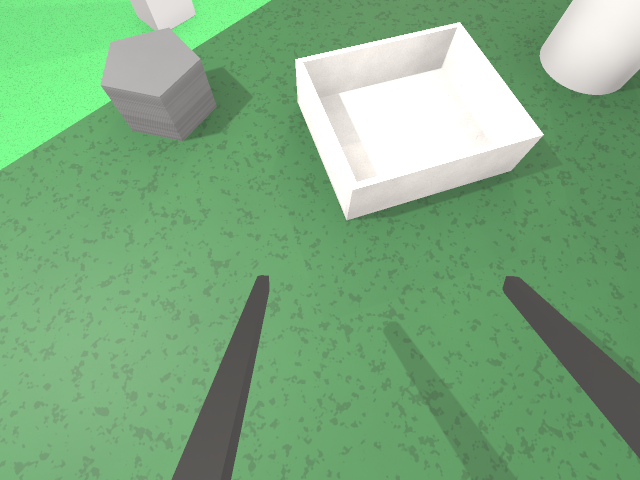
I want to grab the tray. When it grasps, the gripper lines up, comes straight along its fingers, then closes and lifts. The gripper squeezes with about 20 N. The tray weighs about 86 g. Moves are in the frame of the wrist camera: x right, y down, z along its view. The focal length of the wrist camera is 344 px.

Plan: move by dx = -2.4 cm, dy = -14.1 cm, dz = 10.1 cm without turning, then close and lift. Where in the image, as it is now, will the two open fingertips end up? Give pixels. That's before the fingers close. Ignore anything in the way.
(255, 48) and (385, 49)

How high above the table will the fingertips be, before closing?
3.7 cm

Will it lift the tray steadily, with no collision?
No.

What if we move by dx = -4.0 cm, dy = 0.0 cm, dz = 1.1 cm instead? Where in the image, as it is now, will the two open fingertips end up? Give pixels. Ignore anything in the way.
(172, 278) and (389, 279)

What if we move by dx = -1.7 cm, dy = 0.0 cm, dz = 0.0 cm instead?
(222, 281) and (458, 282)

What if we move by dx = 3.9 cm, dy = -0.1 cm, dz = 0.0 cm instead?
(376, 280) and (610, 281)

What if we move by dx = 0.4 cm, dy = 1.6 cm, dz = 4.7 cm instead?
(291, 303) and (462, 303)

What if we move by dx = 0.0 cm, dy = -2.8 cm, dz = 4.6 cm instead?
(282, 214) and (454, 216)

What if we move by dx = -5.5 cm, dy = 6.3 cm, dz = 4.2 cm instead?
(168, 400) and (344, 400)

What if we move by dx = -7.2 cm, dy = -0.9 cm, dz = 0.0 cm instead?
(71, 258) and (308, 259)

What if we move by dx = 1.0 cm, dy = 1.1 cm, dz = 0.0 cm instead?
(296, 312) and (531, 313)
